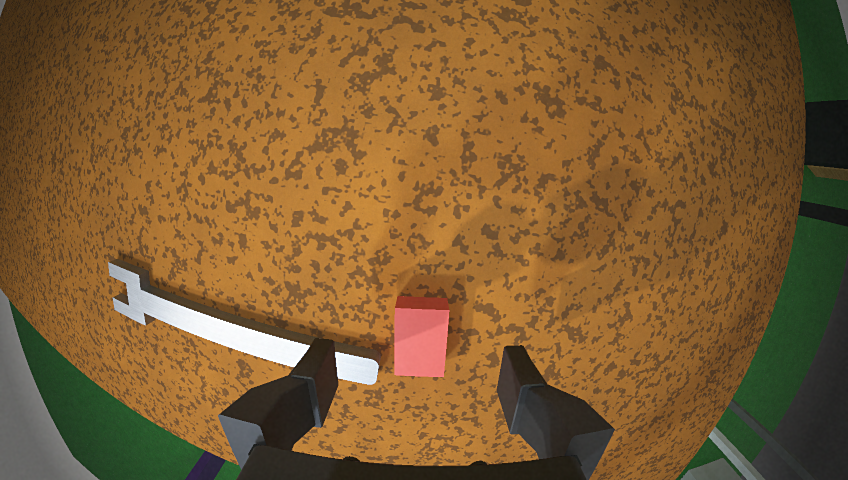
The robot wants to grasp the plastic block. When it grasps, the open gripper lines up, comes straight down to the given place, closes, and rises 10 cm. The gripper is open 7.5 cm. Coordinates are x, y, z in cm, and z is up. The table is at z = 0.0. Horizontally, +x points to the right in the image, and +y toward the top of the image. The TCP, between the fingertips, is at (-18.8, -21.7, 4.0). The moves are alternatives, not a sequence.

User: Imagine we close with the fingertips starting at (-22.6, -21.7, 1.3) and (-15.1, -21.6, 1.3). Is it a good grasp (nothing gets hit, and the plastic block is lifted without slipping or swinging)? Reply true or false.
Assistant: true

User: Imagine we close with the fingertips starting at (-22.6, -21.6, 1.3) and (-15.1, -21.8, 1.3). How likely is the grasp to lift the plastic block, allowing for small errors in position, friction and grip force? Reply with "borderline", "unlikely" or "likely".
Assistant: likely

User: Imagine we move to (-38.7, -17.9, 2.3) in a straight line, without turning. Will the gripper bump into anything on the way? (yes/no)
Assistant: no

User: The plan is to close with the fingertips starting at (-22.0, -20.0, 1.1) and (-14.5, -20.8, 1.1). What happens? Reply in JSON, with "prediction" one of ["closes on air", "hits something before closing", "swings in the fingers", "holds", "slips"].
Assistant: {"prediction": "holds"}

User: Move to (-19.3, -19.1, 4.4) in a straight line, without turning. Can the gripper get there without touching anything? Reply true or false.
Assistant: true

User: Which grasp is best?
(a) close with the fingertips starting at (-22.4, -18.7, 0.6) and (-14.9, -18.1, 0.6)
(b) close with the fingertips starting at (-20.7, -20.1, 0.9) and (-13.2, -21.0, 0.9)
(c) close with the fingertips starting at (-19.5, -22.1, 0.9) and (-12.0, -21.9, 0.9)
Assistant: (b)

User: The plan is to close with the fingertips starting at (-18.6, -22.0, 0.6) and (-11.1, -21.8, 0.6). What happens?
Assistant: A finger hits the plastic block on the way in.

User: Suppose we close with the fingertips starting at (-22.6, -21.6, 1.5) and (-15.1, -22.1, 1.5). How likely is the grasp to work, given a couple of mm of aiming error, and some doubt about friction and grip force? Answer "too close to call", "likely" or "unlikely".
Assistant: too close to call
